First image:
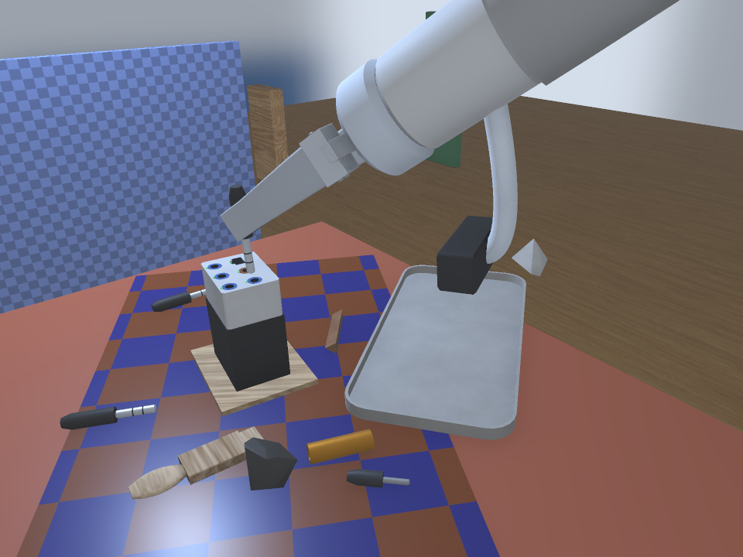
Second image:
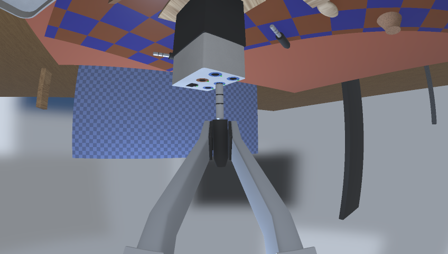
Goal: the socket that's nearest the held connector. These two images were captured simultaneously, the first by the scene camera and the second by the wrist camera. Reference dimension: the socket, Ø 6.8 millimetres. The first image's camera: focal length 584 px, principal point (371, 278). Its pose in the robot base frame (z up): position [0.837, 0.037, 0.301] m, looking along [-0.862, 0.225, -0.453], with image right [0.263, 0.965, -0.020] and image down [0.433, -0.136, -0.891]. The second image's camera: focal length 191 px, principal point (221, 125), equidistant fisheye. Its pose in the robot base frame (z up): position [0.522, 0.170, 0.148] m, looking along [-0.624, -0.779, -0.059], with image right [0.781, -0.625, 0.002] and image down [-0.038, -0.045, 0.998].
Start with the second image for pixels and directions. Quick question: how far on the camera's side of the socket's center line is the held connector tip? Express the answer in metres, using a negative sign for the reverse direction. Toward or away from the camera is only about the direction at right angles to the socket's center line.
+0.0004
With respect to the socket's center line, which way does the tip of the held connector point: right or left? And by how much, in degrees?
Left, 1°
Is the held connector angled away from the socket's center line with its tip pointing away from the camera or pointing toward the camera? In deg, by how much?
Toward, 3°
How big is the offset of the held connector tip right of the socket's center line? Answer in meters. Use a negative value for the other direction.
+0.0034
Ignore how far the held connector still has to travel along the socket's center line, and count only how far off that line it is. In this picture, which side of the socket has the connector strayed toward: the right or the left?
It has strayed toward the right.
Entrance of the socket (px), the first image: (254, 280)
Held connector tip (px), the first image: (251, 272)
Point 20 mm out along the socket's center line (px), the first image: (251, 257)
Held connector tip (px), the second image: (219, 84)
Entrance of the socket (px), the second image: (215, 74)
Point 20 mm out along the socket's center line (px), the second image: (215, 97)
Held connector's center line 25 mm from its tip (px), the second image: (219, 113)
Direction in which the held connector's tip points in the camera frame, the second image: [-0.02, -1.00, 0.01]
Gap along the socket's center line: 0.0086 m
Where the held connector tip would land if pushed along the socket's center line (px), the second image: (219, 74)
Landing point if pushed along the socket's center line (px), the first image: (252, 282)
